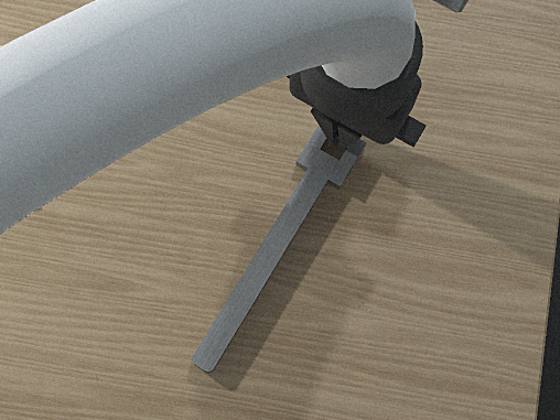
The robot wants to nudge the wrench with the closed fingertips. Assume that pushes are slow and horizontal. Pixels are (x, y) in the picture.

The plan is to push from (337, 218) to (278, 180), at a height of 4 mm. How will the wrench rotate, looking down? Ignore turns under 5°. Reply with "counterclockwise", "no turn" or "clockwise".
counterclockwise
